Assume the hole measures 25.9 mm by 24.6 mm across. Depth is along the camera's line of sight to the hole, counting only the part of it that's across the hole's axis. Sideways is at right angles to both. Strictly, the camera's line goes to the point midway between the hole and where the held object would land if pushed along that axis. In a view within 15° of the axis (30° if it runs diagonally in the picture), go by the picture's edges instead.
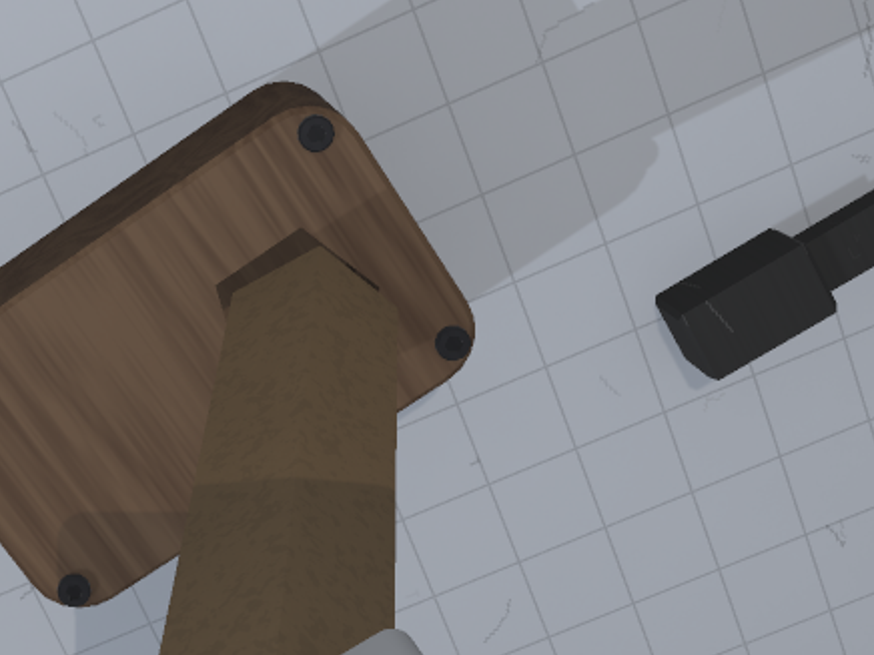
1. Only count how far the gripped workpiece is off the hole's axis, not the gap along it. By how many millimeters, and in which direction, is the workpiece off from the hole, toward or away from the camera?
1 mm away from the camera
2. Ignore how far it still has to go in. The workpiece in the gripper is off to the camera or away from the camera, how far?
Away from the camera, 1 mm.
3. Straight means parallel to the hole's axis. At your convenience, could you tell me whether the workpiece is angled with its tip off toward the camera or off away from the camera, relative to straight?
Toward
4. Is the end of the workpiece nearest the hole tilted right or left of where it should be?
right
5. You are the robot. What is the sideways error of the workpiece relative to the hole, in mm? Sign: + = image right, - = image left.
+2 mm
